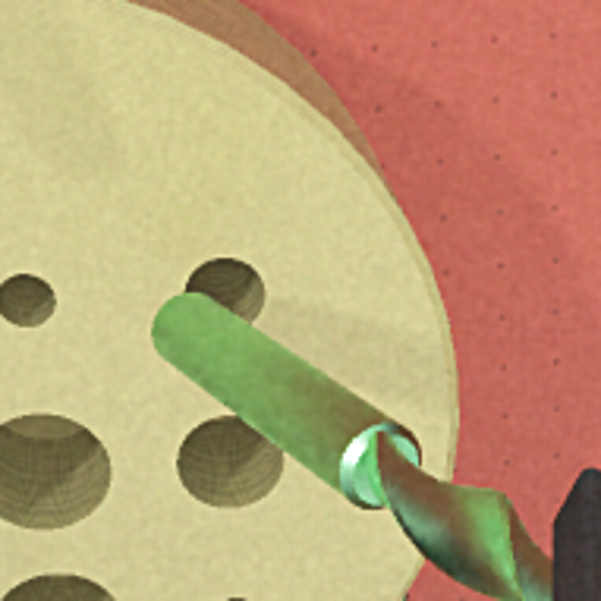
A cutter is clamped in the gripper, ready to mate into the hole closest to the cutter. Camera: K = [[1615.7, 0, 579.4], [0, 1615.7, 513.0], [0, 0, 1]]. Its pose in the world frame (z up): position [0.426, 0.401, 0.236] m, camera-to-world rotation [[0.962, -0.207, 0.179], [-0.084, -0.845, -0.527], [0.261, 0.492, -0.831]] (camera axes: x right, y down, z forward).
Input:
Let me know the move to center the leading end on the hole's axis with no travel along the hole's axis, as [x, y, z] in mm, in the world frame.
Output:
[5.4, -2.3, 0.0]
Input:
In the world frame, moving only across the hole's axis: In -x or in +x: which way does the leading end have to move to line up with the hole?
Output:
+x
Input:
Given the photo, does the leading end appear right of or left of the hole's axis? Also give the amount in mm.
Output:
5 mm left
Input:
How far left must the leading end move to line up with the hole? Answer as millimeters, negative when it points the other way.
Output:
-5
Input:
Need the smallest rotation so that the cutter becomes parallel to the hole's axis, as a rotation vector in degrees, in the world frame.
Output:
[1, -21, 0]
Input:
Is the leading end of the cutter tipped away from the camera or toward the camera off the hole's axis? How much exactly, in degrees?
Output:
2 deg away
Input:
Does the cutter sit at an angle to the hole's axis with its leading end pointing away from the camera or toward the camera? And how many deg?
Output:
2 deg away
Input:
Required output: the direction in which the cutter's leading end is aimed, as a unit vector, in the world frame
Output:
[-0.36, -0.01, -0.93]
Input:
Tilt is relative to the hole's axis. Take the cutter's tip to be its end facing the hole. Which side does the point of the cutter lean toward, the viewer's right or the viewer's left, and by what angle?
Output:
The viewer's left, 21°
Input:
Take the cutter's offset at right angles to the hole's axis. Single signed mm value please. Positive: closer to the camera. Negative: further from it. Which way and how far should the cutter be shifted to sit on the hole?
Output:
-2
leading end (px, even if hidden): [185, 327]
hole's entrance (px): [225, 295]
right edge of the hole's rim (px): [265, 289]
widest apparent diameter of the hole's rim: 81 px
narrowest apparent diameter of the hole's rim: 74 px
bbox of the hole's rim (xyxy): [184, 257, 265, 331]
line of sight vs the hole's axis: 22 deg
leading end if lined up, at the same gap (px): [233, 336]
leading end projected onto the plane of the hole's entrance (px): [179, 286]
